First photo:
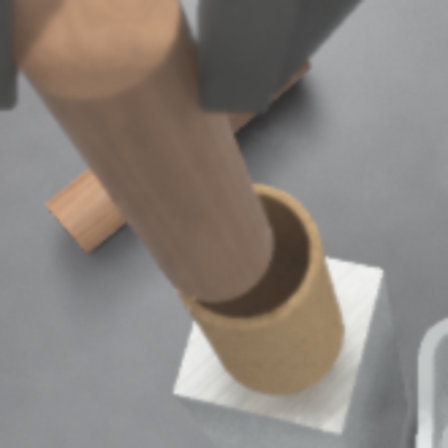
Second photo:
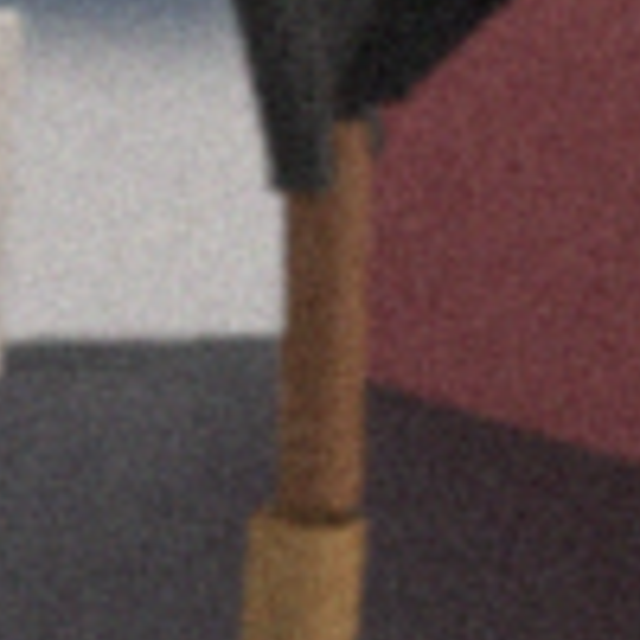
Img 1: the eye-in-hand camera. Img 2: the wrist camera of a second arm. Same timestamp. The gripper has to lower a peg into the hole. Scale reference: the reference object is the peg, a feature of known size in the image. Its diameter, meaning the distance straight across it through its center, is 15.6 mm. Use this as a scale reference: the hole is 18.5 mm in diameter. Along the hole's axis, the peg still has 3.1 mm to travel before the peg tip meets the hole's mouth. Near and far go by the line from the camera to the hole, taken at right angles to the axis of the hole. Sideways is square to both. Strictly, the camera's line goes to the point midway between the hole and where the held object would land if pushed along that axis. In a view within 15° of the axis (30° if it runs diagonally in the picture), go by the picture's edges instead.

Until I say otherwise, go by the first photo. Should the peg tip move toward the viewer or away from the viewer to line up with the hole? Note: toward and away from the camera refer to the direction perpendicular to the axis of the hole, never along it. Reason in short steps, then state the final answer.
The first photo: tip at (215,245), hole at (243,254)
The second photo: tip at (318,498), hole at (307,517)
Let g be the gap along the axis, d the offset away from the first photo's camera, and s the offset to the right in the first photo
s ≈ -3.0 mm
In the first photo it looks 2.6 mm out along the axis: 0.36 g + 0.93 d + 0.02 s = 2.6
In the second photo it looks 3.8 mm out along the axis: 0.97 g - 0.26 s = 3.8
Solving: g = 3.1 mm, d = 1.7 mm
Answer: Toward
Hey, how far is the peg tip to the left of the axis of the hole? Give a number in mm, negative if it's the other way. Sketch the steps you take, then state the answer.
Tip at (215,245), hole at (243,254)
Gap along the axis ≈ 3.1 mm
Pushed straight in, it lands at (218,253)
Its miss has a component of 22.3 px to the left
Scale that way ≈ 7.35 px/mm
Offset = 22.3 / 7.35 = 3.0 mm
Answer: 3.0
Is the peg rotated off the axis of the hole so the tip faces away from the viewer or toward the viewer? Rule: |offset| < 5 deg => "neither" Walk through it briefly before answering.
If it were straight, the peg would be seen about 22° from end-on
It's seen about 19° from end-on
Its upper end leans 22 - 19 = 3° toward the viewer, so its tip points away from the viewer
Answer: neither
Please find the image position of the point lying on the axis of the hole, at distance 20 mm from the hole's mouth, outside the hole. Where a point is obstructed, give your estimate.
(219,200)
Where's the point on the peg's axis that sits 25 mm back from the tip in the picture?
(182,185)
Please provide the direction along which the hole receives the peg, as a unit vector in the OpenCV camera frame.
[0.17, 0.38, 0.91]
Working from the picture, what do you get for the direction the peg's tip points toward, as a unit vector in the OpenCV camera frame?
[0.16, 0.33, 0.93]
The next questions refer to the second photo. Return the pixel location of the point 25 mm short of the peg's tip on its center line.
(321,367)
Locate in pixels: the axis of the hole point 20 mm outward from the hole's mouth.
(316,413)
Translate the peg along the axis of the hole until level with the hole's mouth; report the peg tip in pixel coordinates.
(316,514)
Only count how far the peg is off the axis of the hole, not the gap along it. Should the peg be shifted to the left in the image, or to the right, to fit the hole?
It should be shifted to the left.
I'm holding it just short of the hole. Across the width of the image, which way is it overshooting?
To the right.
